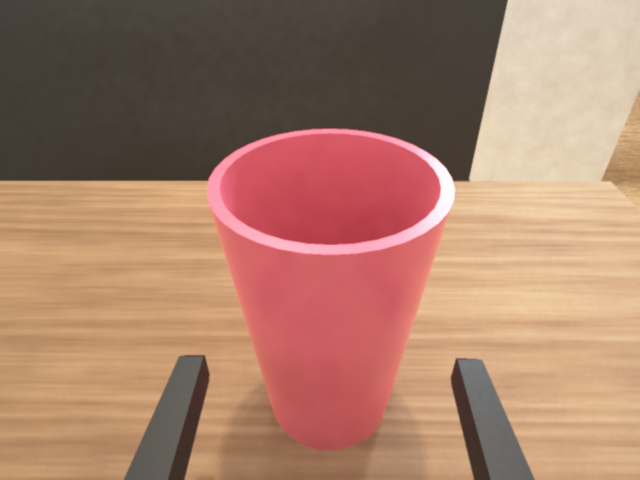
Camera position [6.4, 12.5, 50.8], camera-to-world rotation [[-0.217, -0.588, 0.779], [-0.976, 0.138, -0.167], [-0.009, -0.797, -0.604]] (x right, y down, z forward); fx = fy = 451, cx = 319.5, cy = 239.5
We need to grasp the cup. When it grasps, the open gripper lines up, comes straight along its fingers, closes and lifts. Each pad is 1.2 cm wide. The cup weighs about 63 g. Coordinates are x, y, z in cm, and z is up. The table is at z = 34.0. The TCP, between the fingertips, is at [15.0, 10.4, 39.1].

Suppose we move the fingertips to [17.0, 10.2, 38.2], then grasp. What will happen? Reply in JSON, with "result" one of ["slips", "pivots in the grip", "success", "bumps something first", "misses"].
{"result": "success"}
